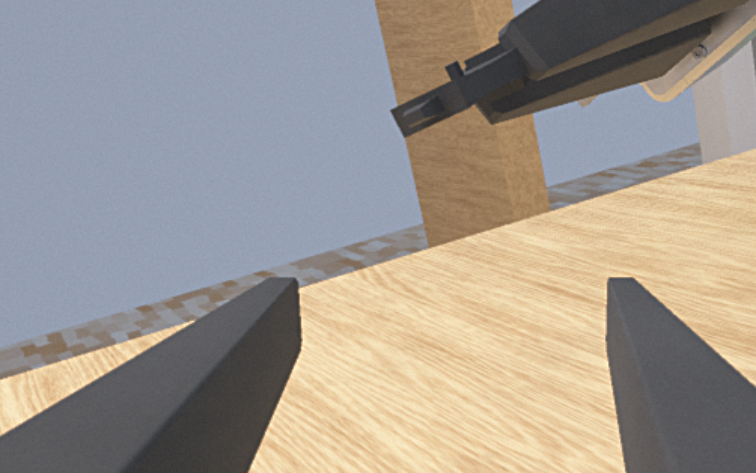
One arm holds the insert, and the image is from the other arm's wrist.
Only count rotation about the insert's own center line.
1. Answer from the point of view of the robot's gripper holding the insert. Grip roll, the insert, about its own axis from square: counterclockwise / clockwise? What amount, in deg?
counterclockwise, 17°
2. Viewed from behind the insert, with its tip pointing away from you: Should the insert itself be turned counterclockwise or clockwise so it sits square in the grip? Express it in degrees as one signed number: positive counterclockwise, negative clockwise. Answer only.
-17
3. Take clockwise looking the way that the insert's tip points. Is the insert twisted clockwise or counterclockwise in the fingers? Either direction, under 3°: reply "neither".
counterclockwise
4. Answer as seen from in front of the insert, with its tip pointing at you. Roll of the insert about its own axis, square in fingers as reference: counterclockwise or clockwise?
clockwise
